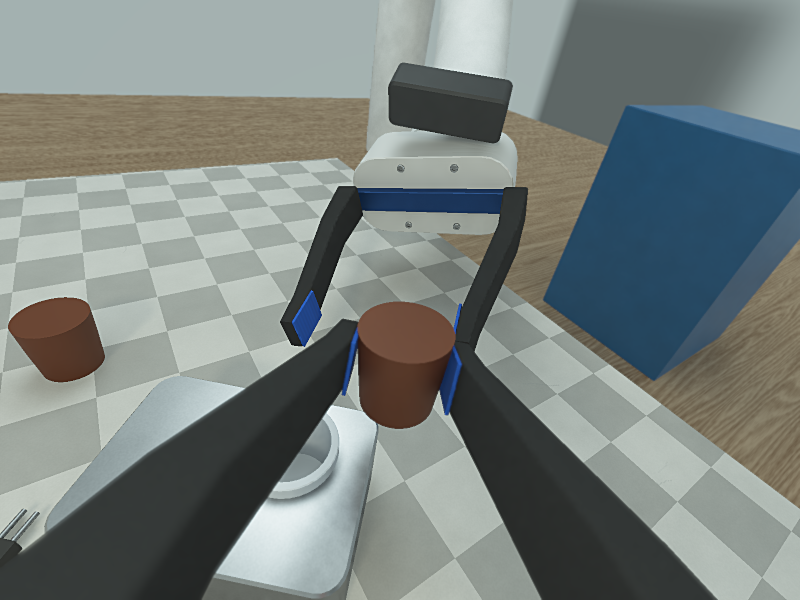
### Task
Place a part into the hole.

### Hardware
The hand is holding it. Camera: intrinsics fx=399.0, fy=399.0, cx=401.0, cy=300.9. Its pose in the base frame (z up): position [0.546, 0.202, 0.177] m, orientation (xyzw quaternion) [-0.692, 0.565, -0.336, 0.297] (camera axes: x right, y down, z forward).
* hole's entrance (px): x=289, y=442
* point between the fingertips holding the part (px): x=400, y=354
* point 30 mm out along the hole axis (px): x=285, y=388
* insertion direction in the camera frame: [-0.13, 0.79, 0.60]
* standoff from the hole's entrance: 19 mm
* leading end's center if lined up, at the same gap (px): x=287, y=410
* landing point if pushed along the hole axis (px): x=390, y=428
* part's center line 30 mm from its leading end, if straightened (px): x=407, y=338
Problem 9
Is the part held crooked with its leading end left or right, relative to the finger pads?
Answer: right
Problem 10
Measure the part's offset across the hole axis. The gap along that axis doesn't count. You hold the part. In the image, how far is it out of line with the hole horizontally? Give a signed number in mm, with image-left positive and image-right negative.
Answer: -38 mm
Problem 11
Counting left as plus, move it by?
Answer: 38 mm
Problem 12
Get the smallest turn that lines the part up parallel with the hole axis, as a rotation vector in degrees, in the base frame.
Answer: [1, -3, 0]
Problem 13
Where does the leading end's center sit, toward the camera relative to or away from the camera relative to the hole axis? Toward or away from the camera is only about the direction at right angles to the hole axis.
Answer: away
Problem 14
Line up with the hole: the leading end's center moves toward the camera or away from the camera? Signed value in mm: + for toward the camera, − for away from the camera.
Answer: 7
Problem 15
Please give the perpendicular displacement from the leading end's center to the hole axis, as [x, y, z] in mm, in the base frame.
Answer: [-14.1, 35.8, 0.0]
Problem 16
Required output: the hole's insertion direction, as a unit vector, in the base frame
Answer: [0.00, 0.00, -1.00]
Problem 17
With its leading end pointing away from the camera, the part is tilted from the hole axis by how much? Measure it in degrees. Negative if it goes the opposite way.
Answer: -2.9
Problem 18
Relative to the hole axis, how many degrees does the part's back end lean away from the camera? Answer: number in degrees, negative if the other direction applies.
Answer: 2.9
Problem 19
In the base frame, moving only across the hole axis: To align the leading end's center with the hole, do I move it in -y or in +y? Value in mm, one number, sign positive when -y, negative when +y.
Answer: -36
